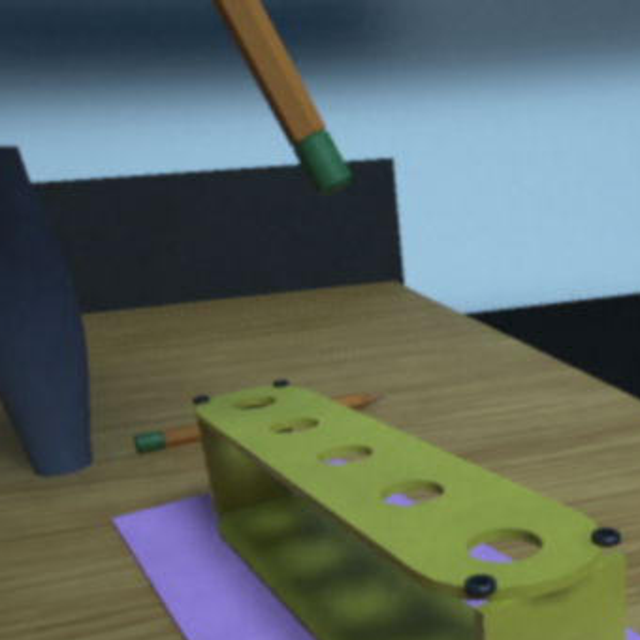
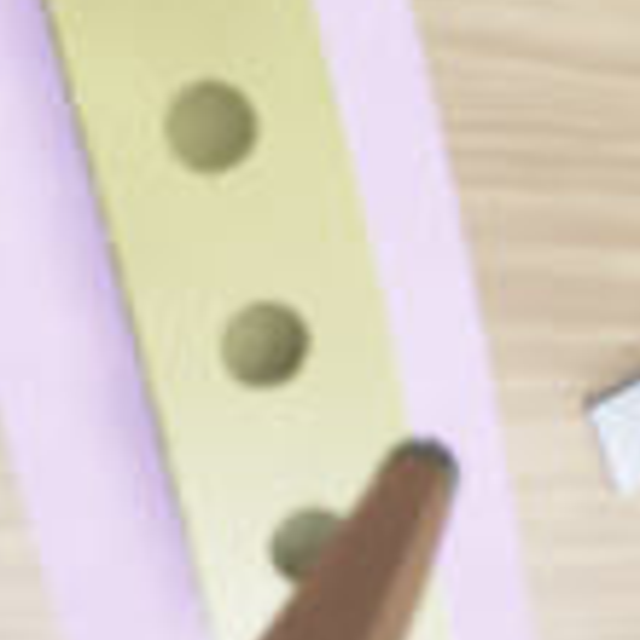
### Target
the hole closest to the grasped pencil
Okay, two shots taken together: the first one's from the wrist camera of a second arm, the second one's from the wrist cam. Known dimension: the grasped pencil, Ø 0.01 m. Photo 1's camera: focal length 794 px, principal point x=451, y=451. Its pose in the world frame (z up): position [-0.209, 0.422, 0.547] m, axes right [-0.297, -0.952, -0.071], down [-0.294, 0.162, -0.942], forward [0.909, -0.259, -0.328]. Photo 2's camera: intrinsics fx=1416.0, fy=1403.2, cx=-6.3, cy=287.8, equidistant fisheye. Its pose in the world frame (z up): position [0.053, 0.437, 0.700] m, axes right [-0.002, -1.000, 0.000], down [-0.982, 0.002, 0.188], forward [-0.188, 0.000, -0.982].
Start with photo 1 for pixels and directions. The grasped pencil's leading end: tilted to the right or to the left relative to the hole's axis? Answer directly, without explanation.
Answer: right
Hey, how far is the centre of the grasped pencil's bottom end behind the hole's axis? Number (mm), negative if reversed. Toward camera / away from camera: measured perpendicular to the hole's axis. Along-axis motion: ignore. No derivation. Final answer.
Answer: 1.3
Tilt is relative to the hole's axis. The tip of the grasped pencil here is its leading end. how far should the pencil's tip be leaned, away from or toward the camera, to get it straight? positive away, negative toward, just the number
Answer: +5°
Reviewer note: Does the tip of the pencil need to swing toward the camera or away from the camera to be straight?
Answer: The tip needs to swing 5° away from the camera.
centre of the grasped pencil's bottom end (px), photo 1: x=336, y=188
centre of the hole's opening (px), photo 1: x=345, y=454
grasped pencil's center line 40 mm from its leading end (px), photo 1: x=251, y=31
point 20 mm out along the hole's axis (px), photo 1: x=336, y=384
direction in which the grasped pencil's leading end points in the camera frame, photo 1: [0.46, 0.84, 0.28]
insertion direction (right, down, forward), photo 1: [0.07, 0.94, 0.33]
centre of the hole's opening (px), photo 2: x=265, y=345
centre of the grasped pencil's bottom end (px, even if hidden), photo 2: x=421, y=474
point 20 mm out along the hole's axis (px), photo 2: x=289, y=375
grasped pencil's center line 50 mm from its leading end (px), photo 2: x=371, y=573
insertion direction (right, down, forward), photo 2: [0.00, -0.19, 0.98]
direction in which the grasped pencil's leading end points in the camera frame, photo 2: [0.37, -0.04, 0.93]
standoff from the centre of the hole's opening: 70.0 mm
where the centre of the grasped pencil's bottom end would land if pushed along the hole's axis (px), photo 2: x=300, y=342
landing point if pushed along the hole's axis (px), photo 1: x=365, y=450
